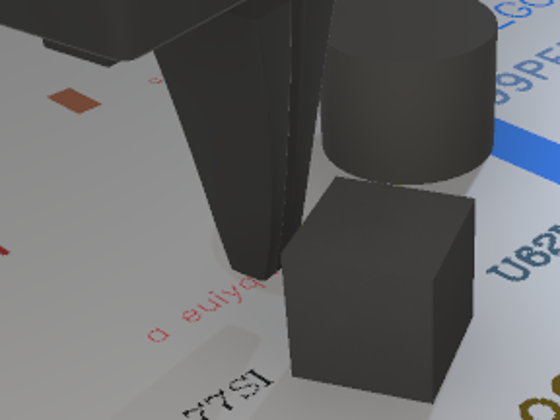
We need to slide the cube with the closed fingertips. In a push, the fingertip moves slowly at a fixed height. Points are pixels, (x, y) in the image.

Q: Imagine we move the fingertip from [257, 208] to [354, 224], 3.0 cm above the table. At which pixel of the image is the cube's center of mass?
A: [383, 287]

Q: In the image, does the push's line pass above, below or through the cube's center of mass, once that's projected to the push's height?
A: Above it

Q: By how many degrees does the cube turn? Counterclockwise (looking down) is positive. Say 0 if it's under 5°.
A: -22
